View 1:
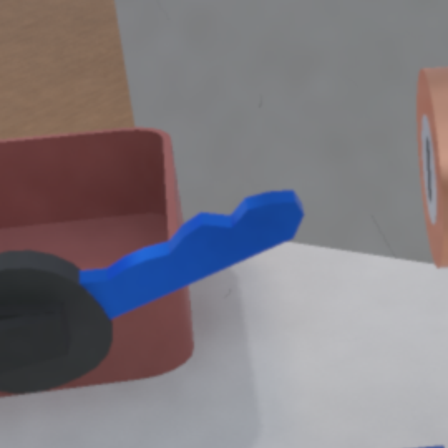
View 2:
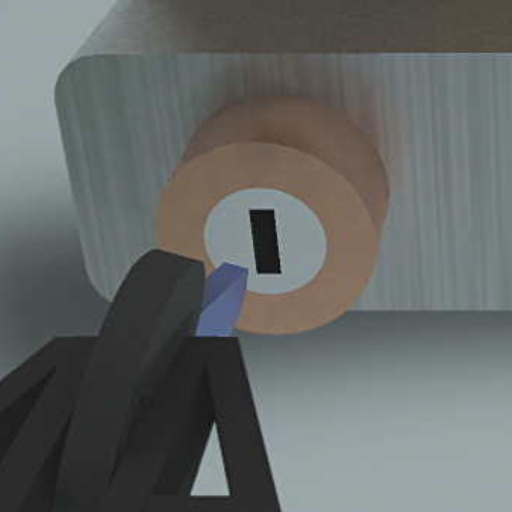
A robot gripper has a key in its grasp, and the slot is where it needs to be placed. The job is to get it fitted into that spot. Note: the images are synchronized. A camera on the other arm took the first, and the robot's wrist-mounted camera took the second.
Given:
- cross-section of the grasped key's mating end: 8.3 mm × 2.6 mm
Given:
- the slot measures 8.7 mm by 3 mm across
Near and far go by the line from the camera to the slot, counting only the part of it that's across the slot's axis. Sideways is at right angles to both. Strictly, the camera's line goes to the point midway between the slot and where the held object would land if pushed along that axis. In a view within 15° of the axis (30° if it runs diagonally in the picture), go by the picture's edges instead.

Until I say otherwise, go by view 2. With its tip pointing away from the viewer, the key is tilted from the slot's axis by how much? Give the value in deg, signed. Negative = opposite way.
21

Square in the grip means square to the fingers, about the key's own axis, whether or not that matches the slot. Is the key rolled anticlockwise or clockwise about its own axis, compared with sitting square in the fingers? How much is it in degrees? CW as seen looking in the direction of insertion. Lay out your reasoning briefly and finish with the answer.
Across its tip, its midline runs from (219, 294) to (243, 301)
Square in the fingers, that would run from (219, 298) to (243, 298)
So it's rolled about 17° clockwise
Answer: clockwise, 17°

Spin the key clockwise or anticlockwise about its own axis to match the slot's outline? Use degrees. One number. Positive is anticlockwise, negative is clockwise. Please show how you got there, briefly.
Across its tip, its midline runs from (219, 294) to (243, 301)
Matched to the slot, that would run from (219, 298) to (243, 298)
So it's rolled about 17° clockwise
Answer: 17

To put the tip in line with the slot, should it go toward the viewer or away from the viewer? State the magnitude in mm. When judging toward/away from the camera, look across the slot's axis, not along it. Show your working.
View 2: tip at (231, 298), slot at (265, 241)
View 1: tip at (298, 202), slot at (429, 169)
Let g be the gap along the axis, d the offset away from view 2's camera, and s the offset to the right in view 2
s ≈ -1.3 mm
In view 2 it looks 6.8 mm out along the axis: 0.53 g + 0.85 d + 0.01 s = 6.8
In view 1 it looks 17.3 mm out along the axis: 0.99 g - 0.07 d + 0.07 s = 17.3
Solving: g = 17.4 mm, d = -2.8 mm
Answer: away, 2.8 mm

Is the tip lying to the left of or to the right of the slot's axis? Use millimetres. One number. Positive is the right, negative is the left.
-1.3
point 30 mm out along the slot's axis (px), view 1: (197, 188)
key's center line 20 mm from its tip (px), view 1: (163, 262)
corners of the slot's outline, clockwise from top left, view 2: (248, 209), (274, 209), (281, 273), (256, 273)
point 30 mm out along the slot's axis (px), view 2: (209, 391)
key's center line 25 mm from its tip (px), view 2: (180, 348)
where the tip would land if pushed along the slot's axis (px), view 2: (262, 219)
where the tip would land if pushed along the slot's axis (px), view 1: (430, 191)

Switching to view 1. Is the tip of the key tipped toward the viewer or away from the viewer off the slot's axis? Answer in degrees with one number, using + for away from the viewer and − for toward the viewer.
-11

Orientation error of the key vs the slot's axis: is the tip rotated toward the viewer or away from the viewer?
toward
